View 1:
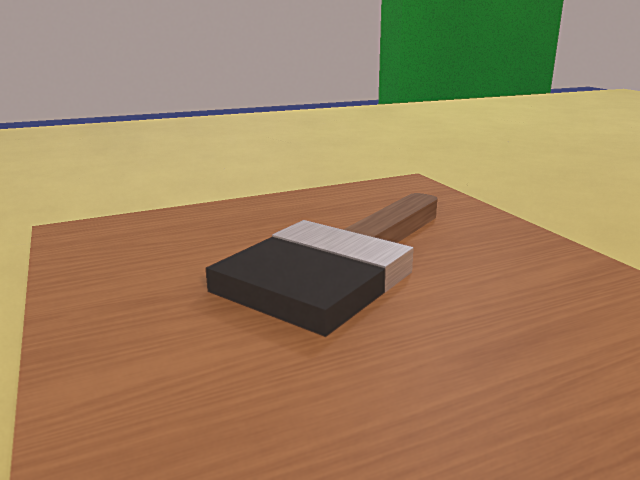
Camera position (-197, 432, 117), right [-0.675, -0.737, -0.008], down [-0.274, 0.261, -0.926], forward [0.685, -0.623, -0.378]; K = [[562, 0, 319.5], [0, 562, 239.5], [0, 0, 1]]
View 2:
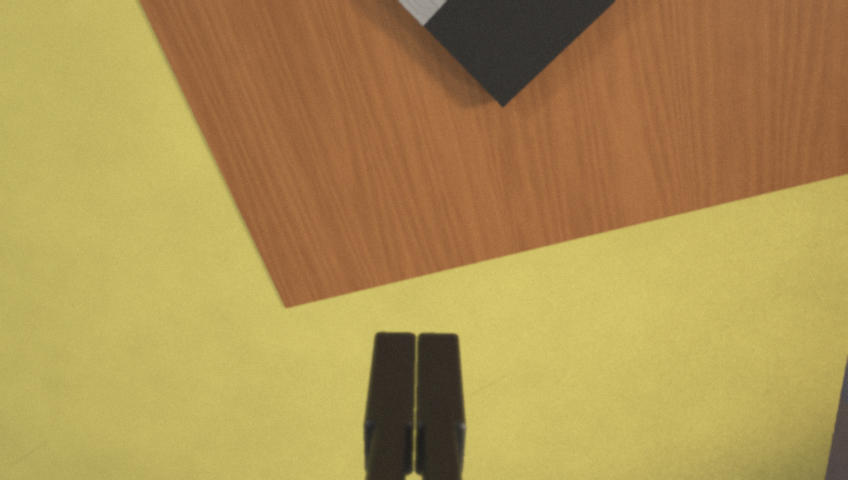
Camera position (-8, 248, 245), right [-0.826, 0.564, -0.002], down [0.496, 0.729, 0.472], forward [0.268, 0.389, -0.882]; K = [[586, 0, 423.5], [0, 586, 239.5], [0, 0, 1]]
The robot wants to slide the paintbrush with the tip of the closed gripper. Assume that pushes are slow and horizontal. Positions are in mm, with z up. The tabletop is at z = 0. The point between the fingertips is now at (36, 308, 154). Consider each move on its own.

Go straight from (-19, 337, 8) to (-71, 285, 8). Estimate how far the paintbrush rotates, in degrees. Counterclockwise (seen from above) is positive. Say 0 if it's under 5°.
24

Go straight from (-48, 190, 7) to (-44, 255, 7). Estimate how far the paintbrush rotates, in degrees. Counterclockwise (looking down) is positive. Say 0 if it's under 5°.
-19
